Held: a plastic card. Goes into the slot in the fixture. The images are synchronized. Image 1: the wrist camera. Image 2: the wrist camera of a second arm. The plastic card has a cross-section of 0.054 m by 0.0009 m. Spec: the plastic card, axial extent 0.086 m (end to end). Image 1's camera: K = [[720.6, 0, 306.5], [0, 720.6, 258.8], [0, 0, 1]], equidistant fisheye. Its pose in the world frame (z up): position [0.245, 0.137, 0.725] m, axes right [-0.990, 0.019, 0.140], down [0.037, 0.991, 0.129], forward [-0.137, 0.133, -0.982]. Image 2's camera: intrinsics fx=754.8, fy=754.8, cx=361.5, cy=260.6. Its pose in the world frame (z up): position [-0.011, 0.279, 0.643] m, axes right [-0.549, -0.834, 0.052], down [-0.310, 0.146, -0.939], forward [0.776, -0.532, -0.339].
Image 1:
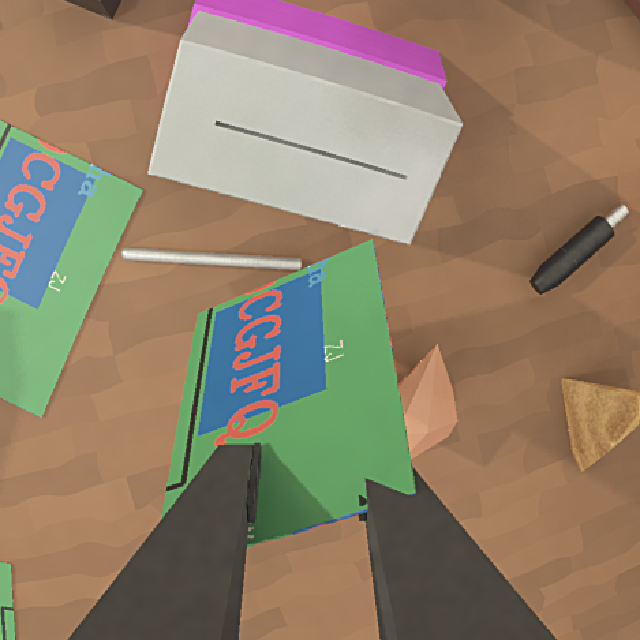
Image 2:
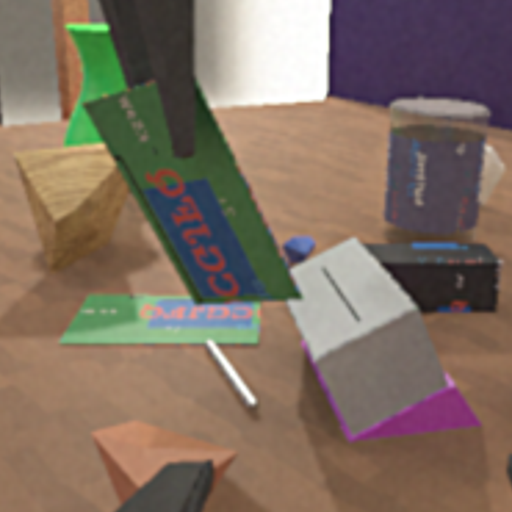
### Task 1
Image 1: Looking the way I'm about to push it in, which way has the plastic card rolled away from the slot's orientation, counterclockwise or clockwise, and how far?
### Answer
Counterclockwise, 44°.
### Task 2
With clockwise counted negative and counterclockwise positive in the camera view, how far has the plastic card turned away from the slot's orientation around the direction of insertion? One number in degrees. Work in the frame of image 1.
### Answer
+44°
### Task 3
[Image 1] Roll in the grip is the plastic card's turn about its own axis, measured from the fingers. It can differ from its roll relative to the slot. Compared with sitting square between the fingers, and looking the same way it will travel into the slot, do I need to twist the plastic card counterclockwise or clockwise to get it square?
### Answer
clockwise
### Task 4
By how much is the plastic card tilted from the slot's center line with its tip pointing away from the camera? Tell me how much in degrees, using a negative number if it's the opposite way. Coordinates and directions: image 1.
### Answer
0
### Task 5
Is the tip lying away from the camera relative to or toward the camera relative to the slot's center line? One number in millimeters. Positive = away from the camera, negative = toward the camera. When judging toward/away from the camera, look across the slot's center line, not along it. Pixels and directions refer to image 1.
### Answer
32
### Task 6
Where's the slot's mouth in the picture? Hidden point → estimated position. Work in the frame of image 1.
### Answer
[313, 150]
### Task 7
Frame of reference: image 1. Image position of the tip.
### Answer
[282, 278]
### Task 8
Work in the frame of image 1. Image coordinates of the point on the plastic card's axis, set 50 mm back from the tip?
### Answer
[279, 405]
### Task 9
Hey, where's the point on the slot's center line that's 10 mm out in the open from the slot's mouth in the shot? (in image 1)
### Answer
[313, 165]
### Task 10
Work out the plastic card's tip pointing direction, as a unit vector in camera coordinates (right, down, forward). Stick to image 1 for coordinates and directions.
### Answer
[-0.01, -0.53, 0.85]
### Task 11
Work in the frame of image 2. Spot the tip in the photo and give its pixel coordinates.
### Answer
[247, 302]
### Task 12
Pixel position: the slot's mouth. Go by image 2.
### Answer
[339, 292]
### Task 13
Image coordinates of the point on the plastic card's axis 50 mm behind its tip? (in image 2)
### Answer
[184, 184]
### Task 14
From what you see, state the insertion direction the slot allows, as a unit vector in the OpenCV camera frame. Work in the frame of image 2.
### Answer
[0.36, 0.83, 0.43]
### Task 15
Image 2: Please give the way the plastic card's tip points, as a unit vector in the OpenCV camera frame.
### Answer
[0.36, 0.83, 0.43]
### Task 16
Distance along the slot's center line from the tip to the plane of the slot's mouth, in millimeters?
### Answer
14 mm
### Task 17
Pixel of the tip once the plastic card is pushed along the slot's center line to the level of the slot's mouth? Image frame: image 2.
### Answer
[262, 332]
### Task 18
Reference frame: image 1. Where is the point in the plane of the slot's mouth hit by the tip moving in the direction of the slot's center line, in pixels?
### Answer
[283, 252]
